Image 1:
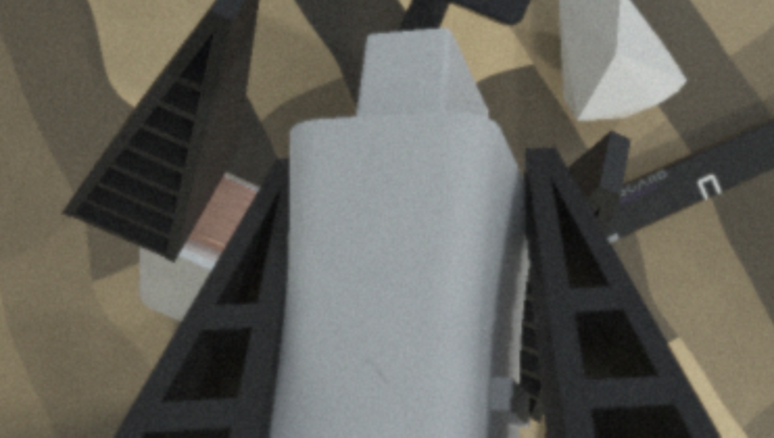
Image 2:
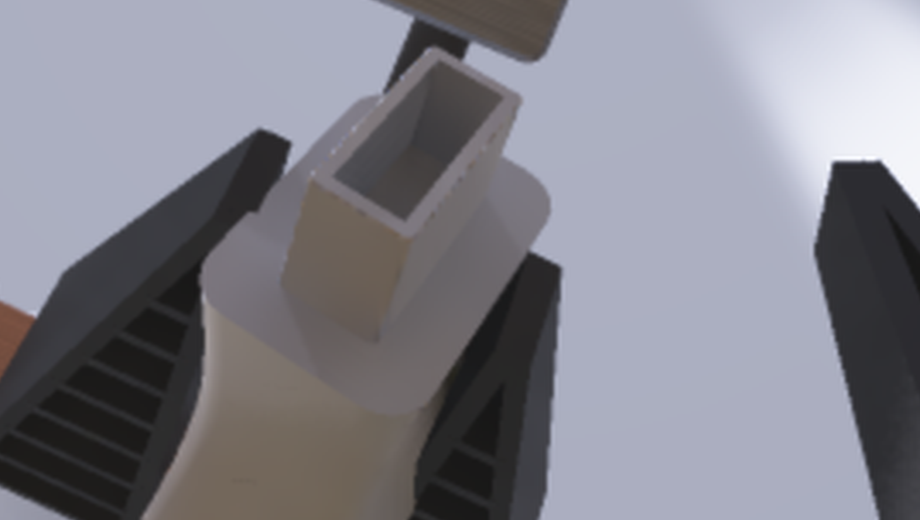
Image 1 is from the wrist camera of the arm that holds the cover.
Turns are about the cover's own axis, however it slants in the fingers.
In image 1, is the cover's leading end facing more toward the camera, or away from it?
Away
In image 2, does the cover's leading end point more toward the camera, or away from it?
Toward
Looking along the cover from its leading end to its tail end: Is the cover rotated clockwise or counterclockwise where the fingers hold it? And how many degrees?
Clockwise, 13°
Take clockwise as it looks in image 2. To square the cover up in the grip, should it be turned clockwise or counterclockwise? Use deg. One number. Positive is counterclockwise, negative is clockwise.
13
